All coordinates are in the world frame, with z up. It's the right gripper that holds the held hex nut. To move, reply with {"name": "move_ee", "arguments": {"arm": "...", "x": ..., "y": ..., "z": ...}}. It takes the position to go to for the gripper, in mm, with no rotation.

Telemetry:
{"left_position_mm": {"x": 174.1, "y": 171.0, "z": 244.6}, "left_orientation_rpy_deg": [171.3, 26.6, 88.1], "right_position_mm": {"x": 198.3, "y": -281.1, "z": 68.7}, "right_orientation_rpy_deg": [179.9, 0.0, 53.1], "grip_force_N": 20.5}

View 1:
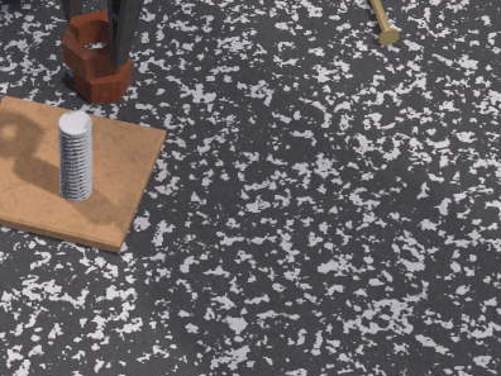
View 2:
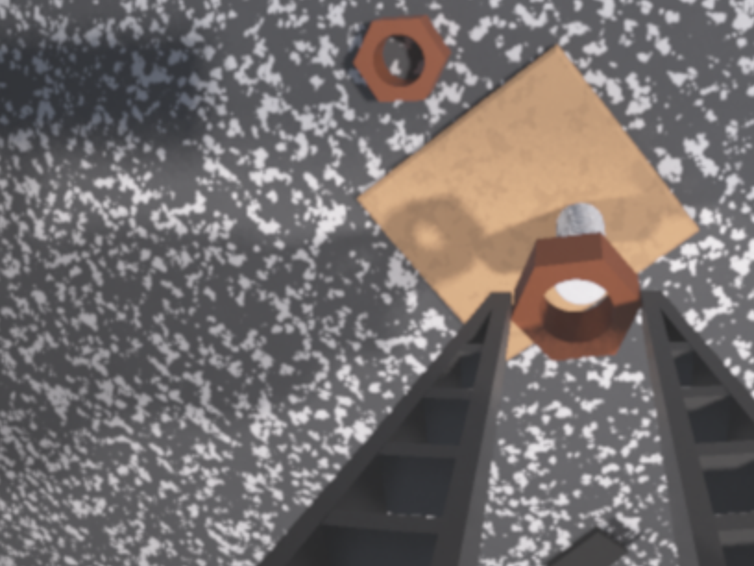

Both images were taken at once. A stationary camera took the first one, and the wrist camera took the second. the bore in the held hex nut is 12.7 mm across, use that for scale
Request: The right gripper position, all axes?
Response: {"x": 198.3, "y": -281.1, "z": 68.7}
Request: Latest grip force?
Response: 20.5 N
